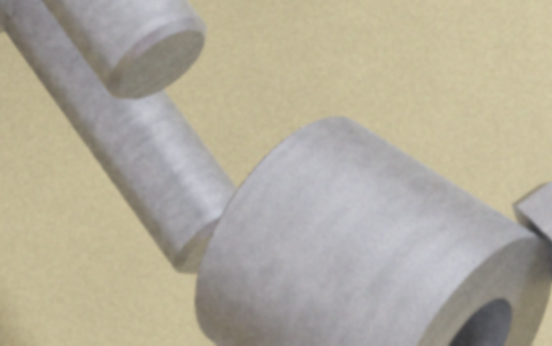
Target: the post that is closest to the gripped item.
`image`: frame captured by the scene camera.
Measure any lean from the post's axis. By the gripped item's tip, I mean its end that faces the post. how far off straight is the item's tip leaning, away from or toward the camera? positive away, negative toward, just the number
+8.1°

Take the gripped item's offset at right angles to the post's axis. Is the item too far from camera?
Yes

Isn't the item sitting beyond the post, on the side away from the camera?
Yes

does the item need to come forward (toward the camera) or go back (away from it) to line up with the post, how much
forward, 1.3 mm

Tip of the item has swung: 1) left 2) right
1

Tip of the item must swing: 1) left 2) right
2
